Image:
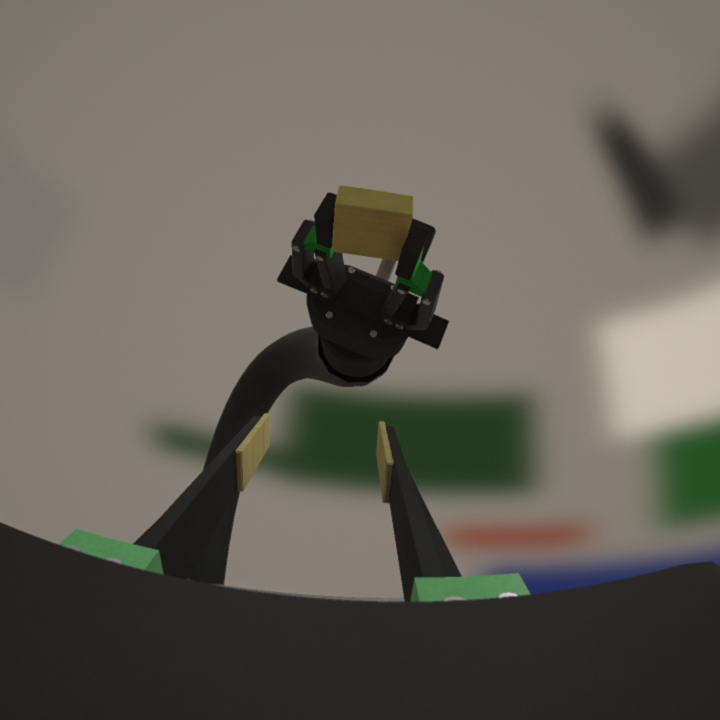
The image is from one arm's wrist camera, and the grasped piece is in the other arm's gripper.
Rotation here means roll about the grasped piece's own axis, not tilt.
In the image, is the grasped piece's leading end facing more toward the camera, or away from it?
toward

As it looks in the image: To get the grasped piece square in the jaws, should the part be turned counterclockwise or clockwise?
clockwise
